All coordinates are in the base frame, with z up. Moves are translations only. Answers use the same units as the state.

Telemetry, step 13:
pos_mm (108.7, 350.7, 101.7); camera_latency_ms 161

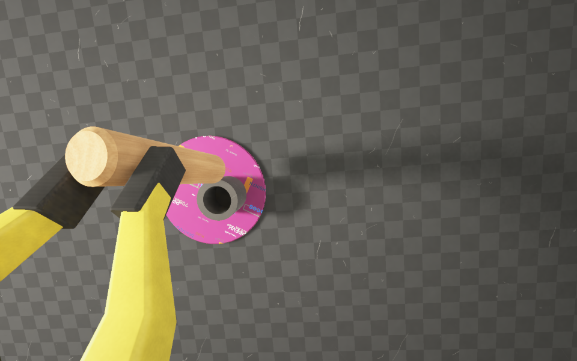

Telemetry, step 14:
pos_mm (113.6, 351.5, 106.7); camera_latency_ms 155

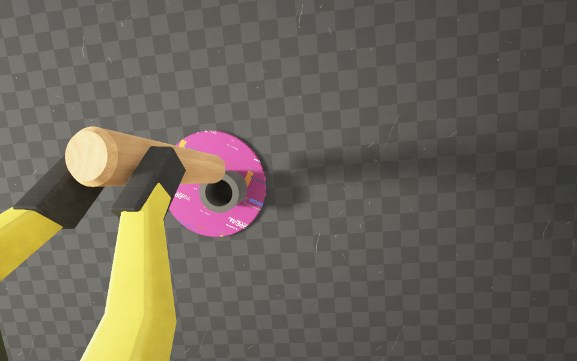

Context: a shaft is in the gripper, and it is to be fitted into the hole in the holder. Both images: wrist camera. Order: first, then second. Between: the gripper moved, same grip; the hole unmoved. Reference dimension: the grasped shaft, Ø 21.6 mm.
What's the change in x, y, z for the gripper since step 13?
(4.9, 0.8, 5.0)
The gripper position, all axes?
(113.6, 351.5, 106.7)
